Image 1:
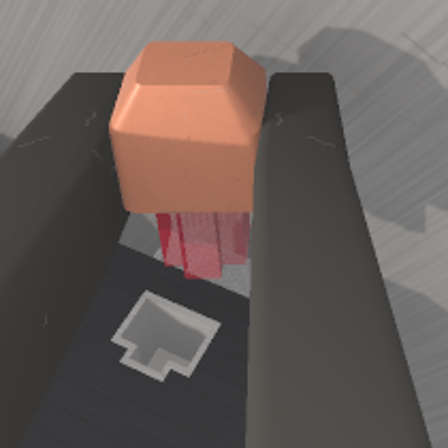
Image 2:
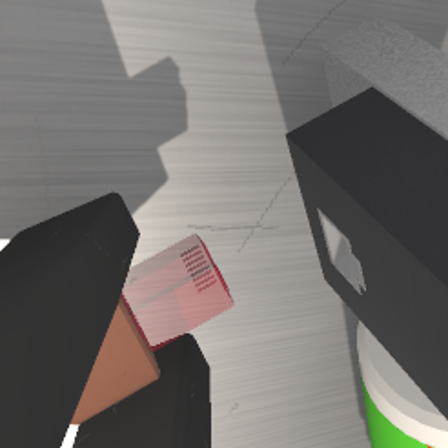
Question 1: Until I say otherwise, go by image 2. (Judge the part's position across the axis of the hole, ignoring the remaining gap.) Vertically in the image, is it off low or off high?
High
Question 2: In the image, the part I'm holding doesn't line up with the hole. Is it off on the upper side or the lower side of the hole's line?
upper
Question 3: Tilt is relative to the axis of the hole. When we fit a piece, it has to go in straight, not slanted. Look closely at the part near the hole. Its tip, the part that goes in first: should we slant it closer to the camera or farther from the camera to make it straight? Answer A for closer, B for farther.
B
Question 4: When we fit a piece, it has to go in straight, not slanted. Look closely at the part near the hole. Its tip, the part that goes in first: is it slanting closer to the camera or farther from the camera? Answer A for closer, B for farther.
A
